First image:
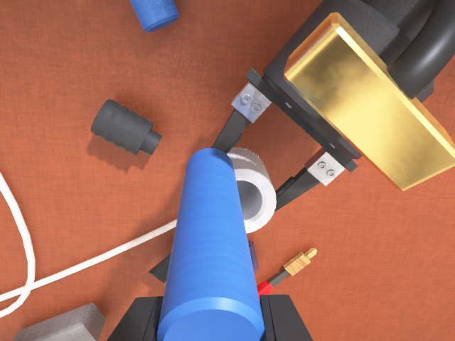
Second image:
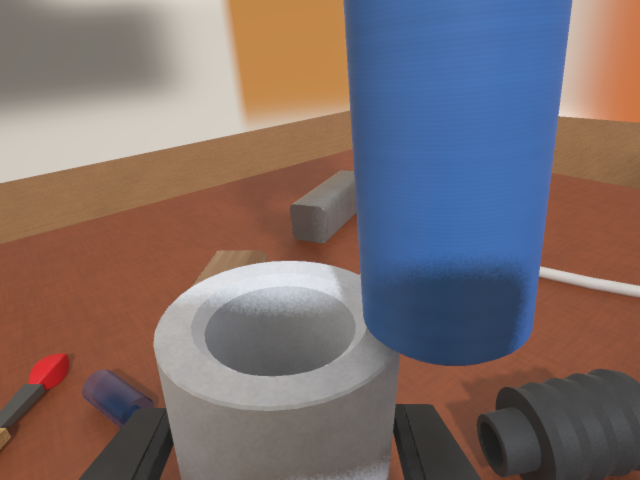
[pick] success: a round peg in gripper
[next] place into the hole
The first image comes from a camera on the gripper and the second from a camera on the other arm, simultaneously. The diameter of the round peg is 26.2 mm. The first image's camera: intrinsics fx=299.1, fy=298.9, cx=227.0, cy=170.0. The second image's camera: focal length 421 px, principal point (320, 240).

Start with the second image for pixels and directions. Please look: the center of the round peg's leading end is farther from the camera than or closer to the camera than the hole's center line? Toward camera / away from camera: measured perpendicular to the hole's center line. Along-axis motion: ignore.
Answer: closer
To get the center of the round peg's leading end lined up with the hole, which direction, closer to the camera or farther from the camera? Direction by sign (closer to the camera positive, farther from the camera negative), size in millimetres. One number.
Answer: -2.1
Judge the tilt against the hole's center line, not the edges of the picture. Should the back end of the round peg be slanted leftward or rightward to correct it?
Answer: It should be slanted rightward.
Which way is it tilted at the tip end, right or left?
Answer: right
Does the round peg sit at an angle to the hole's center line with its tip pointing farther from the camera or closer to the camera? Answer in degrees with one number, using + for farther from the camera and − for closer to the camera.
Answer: -1
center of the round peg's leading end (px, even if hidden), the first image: (210, 169)
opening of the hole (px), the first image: (240, 202)
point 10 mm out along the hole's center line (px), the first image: (241, 210)
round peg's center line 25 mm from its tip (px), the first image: (210, 189)
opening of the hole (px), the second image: (280, 315)
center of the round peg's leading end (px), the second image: (443, 320)
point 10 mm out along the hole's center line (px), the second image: (278, 265)
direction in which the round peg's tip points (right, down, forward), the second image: [0.09, 0.92, 0.39]
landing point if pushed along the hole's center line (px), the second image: (441, 331)
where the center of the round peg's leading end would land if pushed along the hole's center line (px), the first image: (210, 167)
